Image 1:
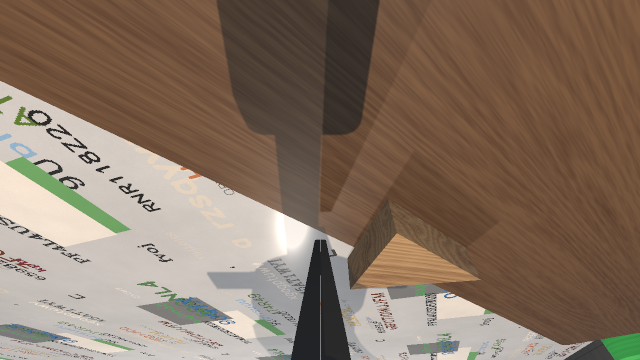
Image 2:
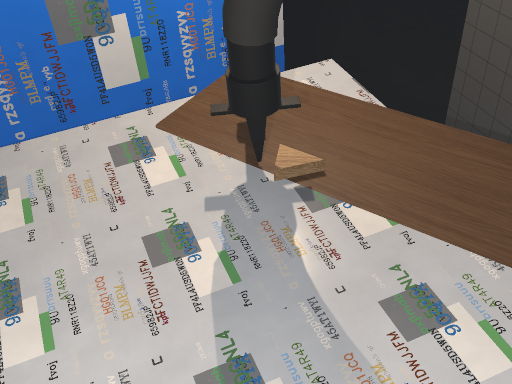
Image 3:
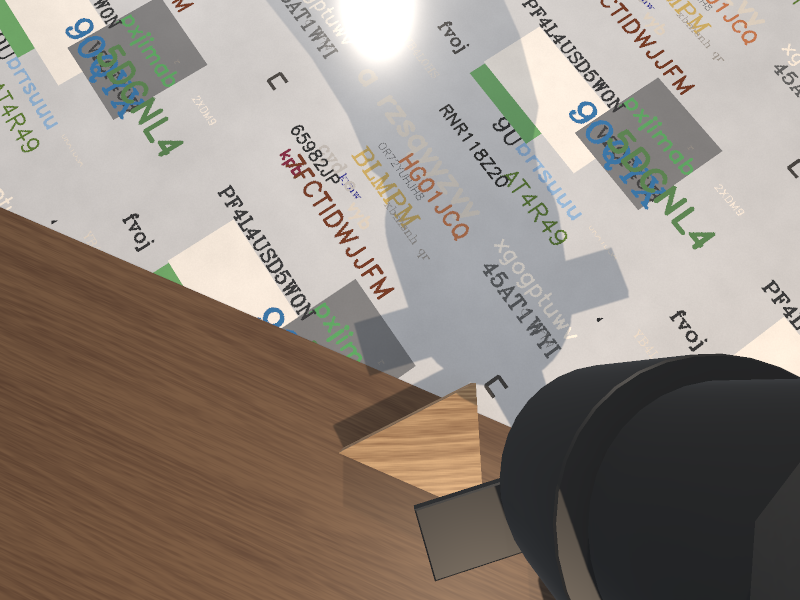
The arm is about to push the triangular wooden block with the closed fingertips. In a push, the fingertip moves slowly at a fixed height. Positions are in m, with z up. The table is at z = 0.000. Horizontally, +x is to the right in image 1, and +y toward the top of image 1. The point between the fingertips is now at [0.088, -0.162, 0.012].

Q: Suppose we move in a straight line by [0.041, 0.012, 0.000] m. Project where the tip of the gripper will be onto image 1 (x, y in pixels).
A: [405, 230]

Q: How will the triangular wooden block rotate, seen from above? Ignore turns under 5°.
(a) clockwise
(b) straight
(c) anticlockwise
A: a

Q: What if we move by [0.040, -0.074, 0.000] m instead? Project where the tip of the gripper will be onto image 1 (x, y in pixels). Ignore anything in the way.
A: [375, 298]

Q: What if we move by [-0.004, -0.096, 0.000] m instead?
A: [315, 310]
